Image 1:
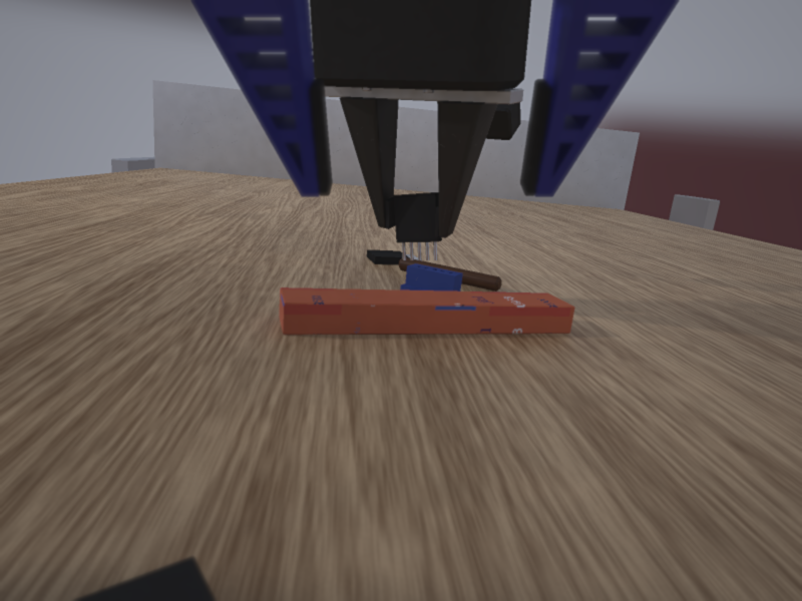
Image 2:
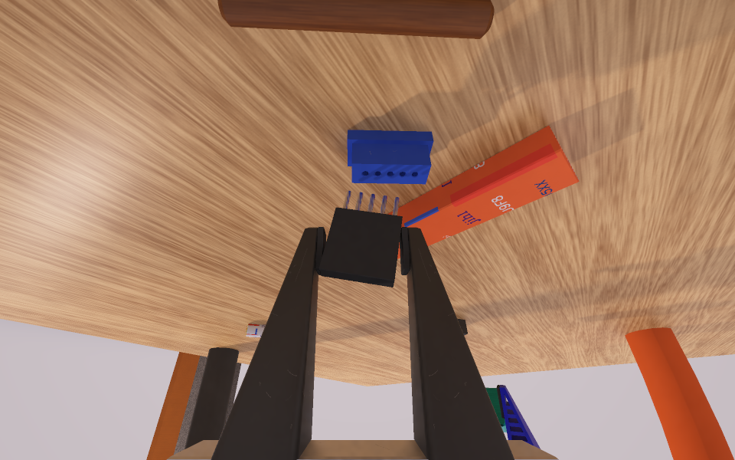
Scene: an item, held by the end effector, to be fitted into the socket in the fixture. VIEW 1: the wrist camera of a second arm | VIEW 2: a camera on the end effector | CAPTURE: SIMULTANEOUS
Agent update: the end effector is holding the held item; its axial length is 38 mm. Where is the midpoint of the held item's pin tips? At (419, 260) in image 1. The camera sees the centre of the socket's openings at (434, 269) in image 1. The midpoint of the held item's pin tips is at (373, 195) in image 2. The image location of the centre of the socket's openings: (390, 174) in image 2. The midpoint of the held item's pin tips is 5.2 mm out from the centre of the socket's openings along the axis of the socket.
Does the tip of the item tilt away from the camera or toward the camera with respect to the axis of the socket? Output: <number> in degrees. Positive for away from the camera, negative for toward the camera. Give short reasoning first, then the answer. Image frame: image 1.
If it were straight, the item would be seen about 79° from end-on
It's seen about 84° from end-on
Its tail end leans 84 - 79 = 5° away from the camera, so its tip points toward the camera
=> -5

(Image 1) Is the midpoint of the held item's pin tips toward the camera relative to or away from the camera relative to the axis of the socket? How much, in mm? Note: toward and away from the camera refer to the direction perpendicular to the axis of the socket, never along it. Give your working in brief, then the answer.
Image 1: tip at (419, 260), socket at (434, 269)
Image 2: tip at (373, 195), socket at (390, 174)
Let g be the gap along the axis, d the offset away from image 1's camera, and s the offset to the right in image 1
s ≈ -9.2 mm
In image 1 it looks 4.4 mm out along the axis: 0.98 g + 0.2 d = 4.4
In image 2 it looks 7.9 mm out along the axis: 0.72 g - 0.66 d - 0.2 s = 7.9
Solving: g = 5.2 mm, d = -3.5 mm
=> toward, 3.5 mm

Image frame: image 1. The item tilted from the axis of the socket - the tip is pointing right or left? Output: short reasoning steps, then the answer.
Tip at (419, 260)
30 mm back along its center line: (417, 208)
If it were straight, that would be at (425, 208)
The difference has a component of 8.5 px left
At about 1.75 px/mm, that's 8.5 / 1.75 = 4.9 mm
Its tail end leans asin(4.9 / 30) = 9° that way, so its tip points right
=> right
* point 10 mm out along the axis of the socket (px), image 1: (436, 252)
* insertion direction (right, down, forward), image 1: [-0.09, 0.96, 0.26]
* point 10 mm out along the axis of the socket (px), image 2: (391, 193)
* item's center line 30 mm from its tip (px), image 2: (360, 257)
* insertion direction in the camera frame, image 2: [-0.01, -0.84, 0.54]
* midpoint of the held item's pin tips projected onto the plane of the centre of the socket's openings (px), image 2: (372, 185)
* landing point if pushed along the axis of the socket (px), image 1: (419, 269)
